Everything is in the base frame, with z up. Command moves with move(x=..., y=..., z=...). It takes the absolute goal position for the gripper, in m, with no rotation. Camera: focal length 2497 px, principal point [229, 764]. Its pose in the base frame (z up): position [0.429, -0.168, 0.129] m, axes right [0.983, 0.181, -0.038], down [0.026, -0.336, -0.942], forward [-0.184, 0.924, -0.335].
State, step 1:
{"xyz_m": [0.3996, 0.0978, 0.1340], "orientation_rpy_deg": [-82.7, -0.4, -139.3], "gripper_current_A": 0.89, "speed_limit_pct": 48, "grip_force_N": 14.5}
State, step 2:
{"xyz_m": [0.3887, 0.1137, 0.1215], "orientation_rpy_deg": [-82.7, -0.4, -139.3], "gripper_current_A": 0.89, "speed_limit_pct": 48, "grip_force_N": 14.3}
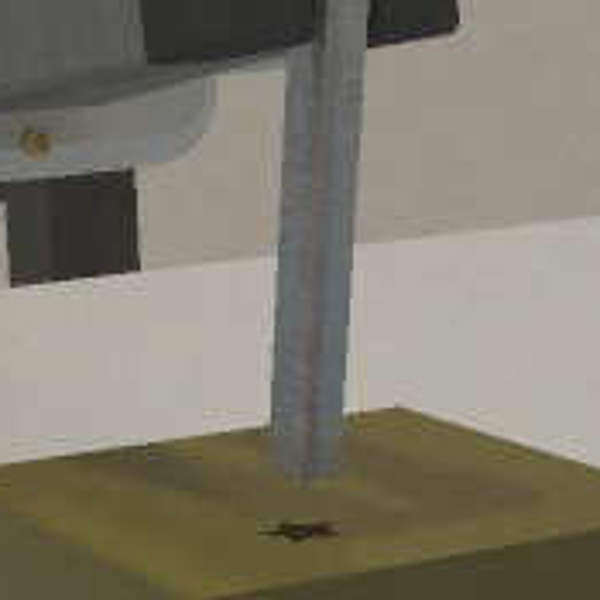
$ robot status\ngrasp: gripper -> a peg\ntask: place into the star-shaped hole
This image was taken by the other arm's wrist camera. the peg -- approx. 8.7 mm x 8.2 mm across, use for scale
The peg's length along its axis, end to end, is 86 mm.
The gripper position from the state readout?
[0.3887, 0.1137, 0.1215]

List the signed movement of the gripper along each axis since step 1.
[-0.0109, 0.0159, -0.0125]
